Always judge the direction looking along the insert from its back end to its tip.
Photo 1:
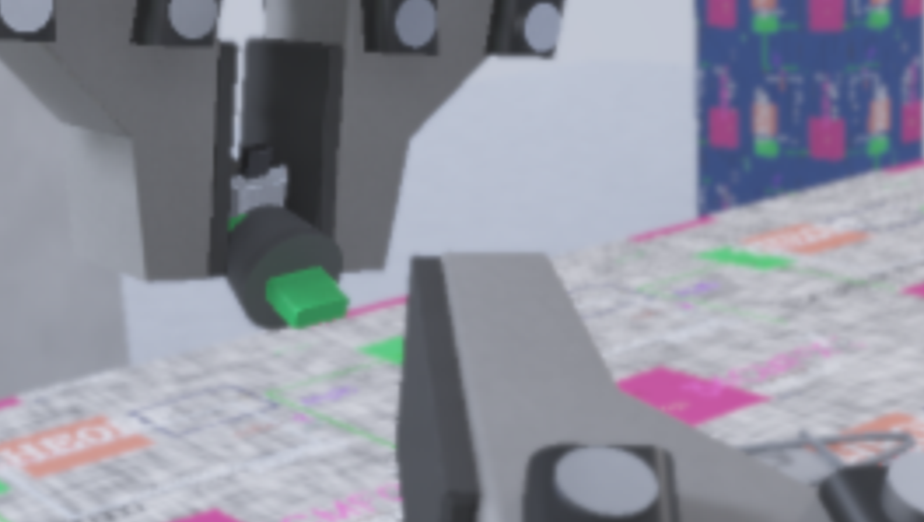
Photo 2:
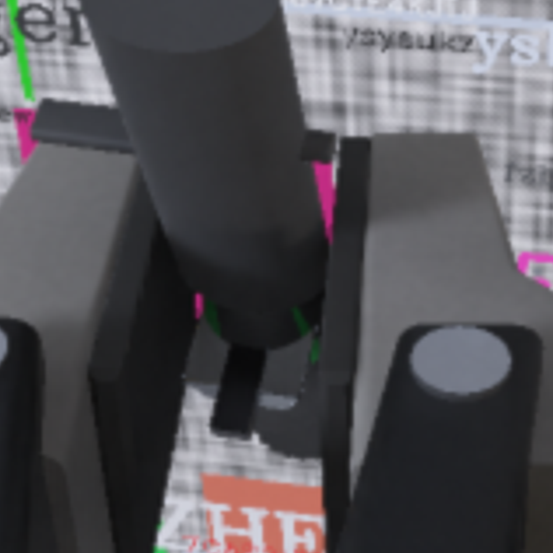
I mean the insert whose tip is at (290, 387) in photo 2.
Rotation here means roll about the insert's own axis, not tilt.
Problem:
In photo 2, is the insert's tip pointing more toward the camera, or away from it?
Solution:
Away
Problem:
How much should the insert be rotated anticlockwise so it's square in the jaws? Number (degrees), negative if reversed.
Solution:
10
